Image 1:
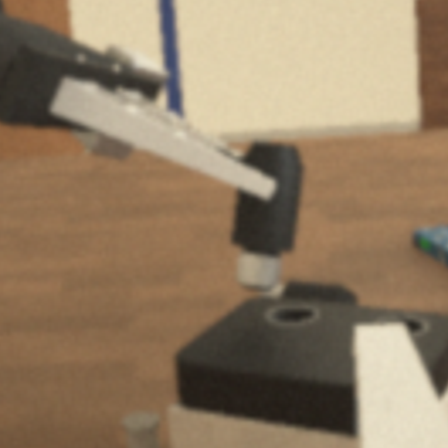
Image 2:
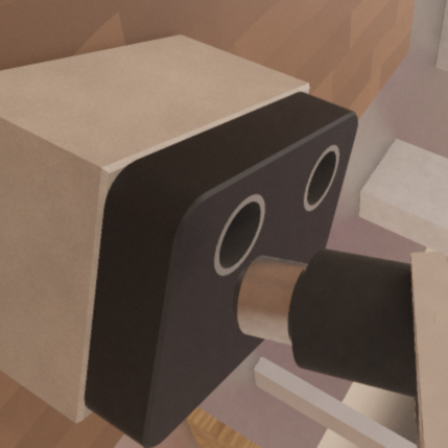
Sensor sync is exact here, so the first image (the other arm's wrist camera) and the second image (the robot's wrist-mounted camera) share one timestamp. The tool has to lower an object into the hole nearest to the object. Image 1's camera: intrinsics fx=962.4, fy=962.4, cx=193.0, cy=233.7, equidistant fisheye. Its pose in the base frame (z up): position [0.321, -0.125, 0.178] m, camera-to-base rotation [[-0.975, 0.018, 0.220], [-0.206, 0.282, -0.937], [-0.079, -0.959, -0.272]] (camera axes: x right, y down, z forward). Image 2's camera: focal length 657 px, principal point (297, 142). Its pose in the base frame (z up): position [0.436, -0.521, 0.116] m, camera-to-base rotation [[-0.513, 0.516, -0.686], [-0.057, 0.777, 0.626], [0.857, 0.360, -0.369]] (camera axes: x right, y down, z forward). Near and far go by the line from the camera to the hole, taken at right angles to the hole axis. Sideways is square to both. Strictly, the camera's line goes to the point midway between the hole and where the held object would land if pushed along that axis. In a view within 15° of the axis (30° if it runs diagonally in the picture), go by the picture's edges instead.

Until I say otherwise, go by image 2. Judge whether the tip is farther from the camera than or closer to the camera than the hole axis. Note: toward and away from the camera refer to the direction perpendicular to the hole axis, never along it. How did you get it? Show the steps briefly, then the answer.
Image 2: tip at (245, 292), hole at (240, 235)
Image 1: tip at (256, 288), hole at (292, 314)
Let g be the gap along the axis, d the offset away from image 2's camera, and s the offset downward in image 2
s ≈ 9.3 mm
In image 2 it looks 5.6 mm out along the axis: 0.92 g + 0.39 d - 0.01 s = 5.6
In image 1 it looks 9.2 mm out along the axis: 0.93 g - 0.32 d - 0.17 s = 9.2
Solving: g = 9.2 mm, d = -7.0 mm
Answer: closer

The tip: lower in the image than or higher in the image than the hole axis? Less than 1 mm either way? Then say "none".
lower
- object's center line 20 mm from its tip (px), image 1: (264, 229)
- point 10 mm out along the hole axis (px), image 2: (282, 255)
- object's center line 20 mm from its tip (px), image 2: (347, 314)
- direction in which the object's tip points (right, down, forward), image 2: [-0.92, -0.11, 0.38]
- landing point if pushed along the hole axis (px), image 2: (205, 271)
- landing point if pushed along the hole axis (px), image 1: (258, 314)

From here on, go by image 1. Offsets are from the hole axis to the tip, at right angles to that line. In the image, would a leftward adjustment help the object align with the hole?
No

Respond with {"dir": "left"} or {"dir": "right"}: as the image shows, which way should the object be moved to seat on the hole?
{"dir": "right"}

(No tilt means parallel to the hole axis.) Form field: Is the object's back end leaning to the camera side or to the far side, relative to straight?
The back end leans 11° to the far side.

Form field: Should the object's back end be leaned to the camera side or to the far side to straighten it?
The back end should be leaned 11° to the camera side.

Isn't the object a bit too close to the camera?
No
